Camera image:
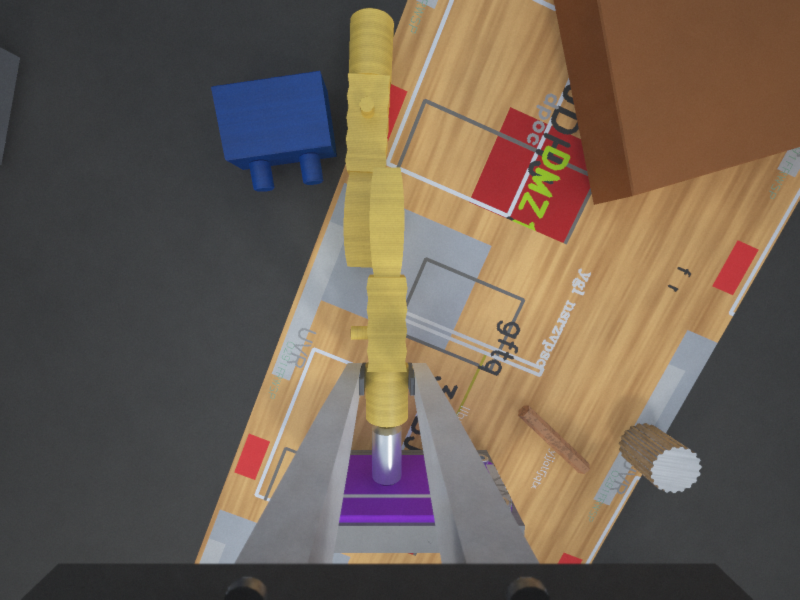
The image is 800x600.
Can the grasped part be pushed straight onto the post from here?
Yes. It's lined up and straight, so guide it straight on.
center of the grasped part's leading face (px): (386, 417)
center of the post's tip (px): (386, 423)
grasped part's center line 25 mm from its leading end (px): (386, 360)
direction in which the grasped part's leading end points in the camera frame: [0.00, 0.99, 0.15]
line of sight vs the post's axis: 63 degrees
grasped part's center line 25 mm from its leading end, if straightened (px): (386, 360)
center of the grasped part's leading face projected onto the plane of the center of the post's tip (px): (386, 423)
